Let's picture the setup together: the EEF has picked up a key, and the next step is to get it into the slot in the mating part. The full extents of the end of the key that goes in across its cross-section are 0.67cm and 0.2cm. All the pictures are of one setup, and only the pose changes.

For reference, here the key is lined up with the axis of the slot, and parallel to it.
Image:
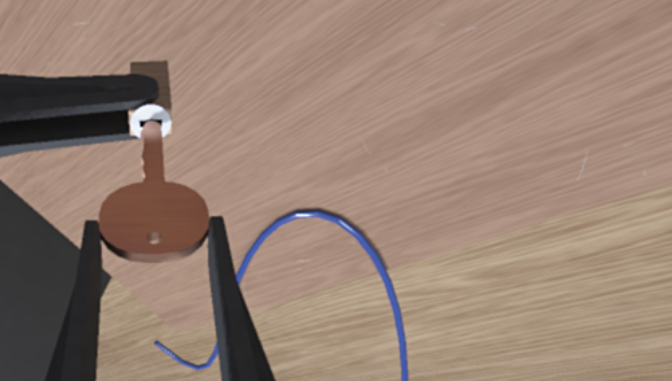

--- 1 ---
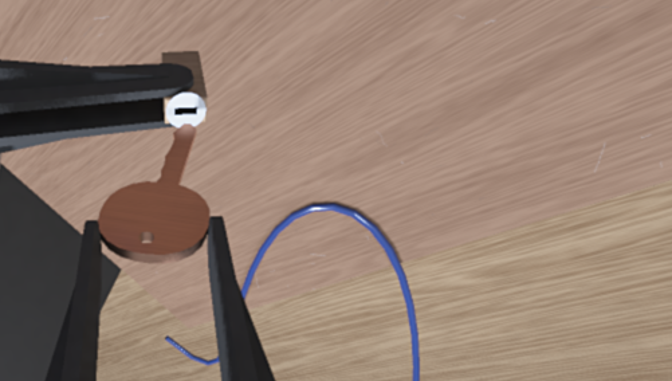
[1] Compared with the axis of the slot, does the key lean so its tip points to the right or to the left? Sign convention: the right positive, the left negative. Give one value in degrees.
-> 14
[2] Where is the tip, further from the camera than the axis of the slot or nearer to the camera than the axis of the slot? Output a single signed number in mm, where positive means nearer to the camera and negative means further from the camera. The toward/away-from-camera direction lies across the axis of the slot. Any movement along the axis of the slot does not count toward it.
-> -1.2

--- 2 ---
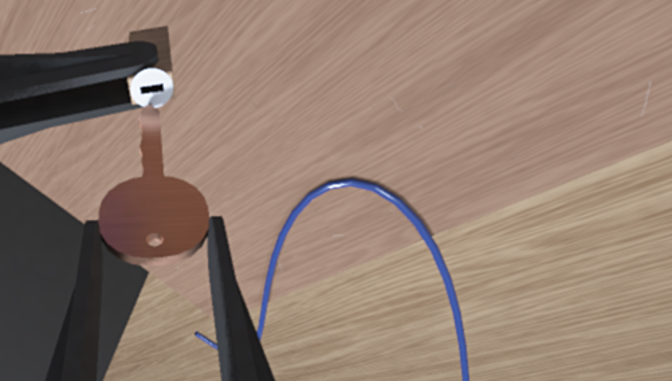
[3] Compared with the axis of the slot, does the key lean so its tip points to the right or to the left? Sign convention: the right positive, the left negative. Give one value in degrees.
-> -1
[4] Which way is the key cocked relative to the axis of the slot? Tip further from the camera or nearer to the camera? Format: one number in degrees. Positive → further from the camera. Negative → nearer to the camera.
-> -6
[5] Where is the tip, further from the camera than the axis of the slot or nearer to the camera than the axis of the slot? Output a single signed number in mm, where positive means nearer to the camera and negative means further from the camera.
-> -5.5

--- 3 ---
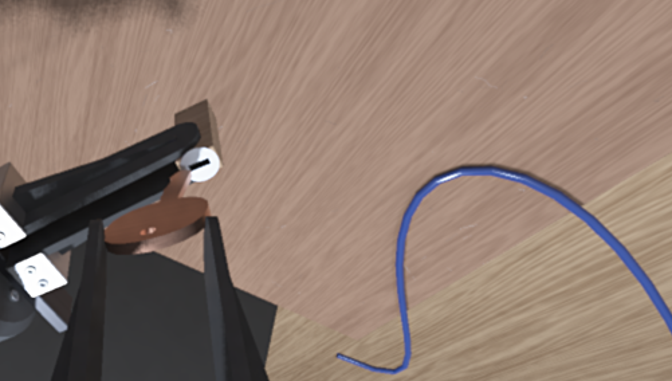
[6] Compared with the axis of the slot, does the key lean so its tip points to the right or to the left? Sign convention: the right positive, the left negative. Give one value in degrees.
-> 9
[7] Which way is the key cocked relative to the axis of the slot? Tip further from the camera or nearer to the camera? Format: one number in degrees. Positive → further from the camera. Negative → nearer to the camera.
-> 17
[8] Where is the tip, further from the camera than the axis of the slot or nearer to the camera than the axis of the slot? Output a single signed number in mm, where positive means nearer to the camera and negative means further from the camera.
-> -2.4

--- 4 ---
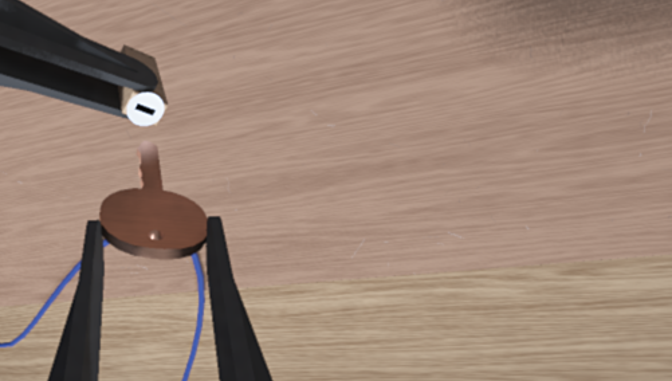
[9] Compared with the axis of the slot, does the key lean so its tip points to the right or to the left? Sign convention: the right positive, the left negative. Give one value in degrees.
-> 3
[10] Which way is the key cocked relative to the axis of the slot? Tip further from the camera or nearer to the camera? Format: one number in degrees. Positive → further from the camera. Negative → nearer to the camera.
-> 11
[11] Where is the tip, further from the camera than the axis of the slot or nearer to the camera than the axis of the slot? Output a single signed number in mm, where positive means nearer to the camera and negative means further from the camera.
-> -2.5

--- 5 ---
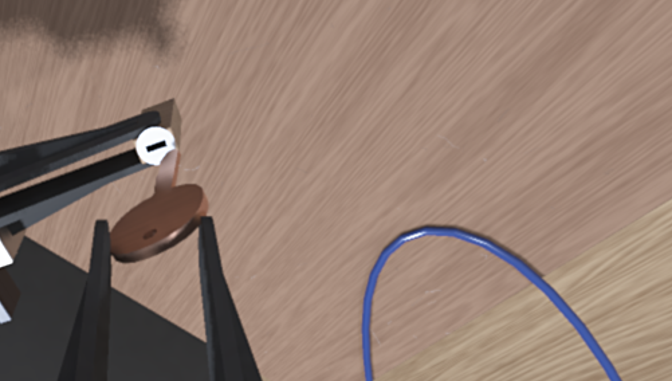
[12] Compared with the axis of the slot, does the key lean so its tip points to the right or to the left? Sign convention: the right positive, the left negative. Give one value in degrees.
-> 2
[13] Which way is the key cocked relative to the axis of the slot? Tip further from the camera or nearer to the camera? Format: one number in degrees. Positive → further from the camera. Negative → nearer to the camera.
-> -1
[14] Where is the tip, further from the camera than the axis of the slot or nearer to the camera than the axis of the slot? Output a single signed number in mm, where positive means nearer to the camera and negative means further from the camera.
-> -0.5

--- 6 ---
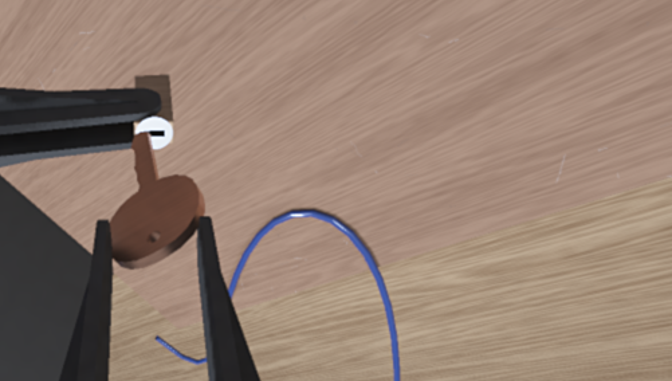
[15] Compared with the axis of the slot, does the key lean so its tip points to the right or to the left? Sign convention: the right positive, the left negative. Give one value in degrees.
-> -4
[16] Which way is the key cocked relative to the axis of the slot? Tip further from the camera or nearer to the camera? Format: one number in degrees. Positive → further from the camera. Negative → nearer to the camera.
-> 5
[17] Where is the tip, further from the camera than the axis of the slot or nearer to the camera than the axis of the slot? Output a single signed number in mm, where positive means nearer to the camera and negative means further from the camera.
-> 7.1

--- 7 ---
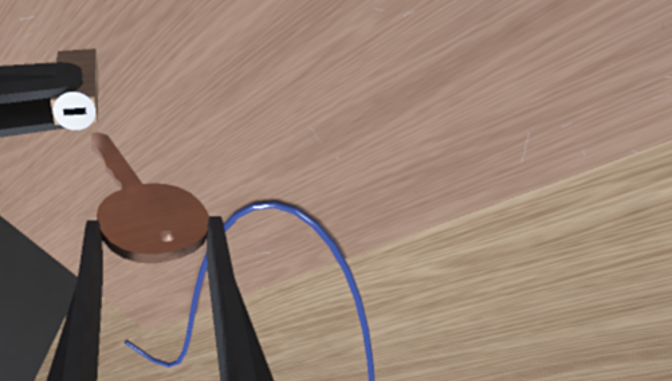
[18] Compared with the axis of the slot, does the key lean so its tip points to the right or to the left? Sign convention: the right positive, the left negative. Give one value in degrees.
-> -19
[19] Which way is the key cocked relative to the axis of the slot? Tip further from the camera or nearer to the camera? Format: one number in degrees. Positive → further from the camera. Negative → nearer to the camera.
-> 5
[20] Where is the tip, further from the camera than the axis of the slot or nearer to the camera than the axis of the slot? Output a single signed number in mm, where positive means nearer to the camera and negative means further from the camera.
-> -6.3
